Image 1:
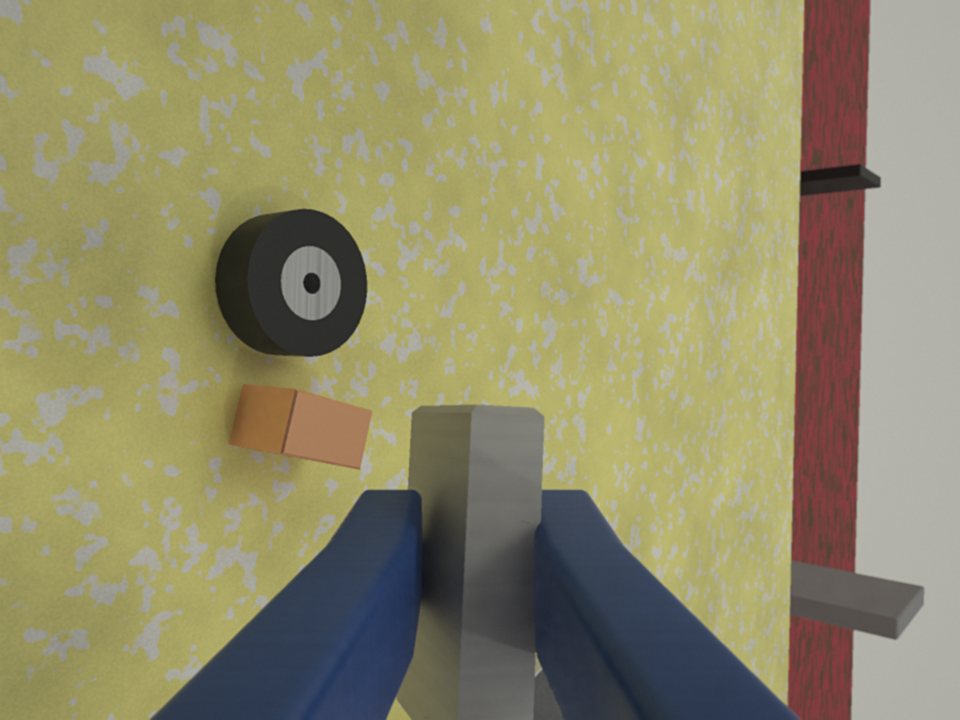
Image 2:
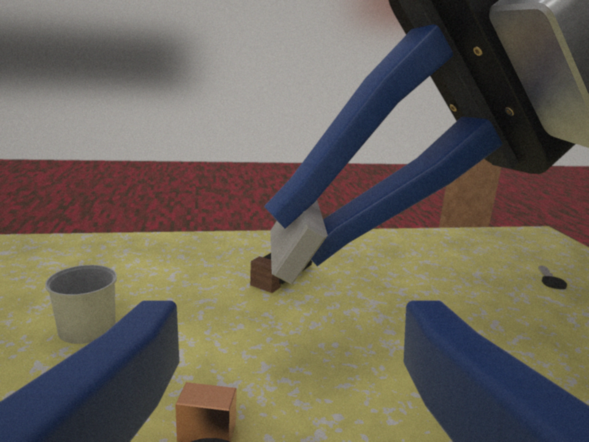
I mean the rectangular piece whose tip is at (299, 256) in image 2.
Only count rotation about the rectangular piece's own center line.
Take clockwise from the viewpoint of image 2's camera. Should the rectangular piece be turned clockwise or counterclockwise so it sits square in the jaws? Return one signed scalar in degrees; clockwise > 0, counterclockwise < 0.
21

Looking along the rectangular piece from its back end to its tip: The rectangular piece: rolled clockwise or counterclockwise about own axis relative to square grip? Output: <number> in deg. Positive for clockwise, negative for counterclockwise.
21

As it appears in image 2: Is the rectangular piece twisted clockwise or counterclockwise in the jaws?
Counterclockwise

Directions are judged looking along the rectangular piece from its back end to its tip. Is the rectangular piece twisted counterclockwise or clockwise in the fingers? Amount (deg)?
Clockwise, 21°
